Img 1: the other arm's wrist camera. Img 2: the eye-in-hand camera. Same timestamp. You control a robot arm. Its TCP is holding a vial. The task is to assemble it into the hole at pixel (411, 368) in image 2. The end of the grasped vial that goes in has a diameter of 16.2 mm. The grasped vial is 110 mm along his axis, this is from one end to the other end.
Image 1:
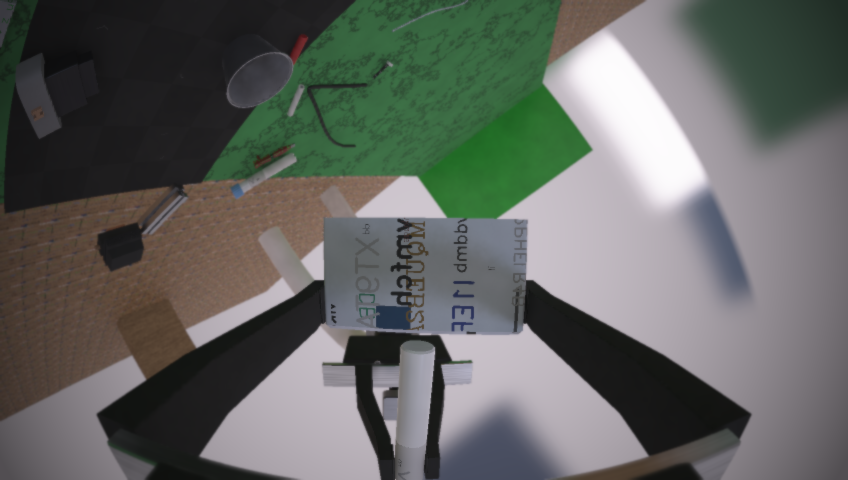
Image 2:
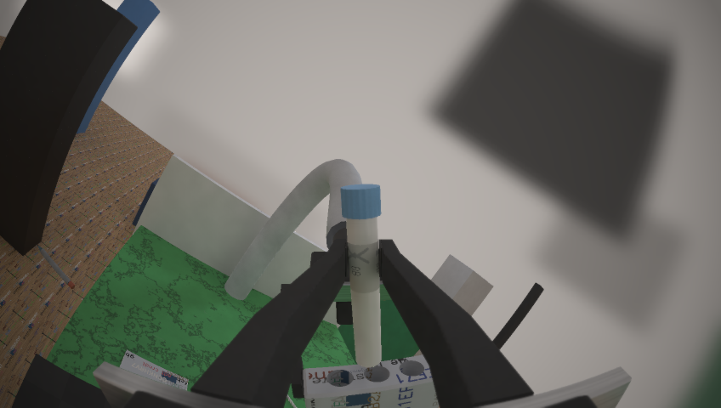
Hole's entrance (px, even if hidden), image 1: x=478, y=326
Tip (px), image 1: x=418, y=345
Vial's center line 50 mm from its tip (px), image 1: x=411, y=432
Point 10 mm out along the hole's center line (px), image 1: x=477, y=346
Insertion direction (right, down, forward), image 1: [0.01, -1.00, -0.05]
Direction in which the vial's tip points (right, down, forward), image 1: [0.07, -1.00, -0.07]
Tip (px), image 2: x=368, y=360
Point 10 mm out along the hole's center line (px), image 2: x=413, y=356
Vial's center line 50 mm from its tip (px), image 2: x=365, y=293
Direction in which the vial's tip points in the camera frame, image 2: [0.05, 0.98, 0.19]
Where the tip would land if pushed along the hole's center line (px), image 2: x=368, y=369
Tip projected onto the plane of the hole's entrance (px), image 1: x=418, y=328
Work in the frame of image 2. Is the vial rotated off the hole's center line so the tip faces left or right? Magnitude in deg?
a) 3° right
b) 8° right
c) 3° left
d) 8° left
a
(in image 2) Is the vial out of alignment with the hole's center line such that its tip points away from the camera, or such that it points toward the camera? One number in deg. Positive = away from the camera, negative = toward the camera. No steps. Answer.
2
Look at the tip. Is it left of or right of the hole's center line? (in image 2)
Left
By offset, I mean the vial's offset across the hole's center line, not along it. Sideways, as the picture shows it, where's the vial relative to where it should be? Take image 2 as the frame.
Too far left
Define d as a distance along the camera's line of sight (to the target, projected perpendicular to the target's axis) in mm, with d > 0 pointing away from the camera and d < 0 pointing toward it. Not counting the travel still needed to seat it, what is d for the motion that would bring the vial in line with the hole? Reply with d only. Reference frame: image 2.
4.3
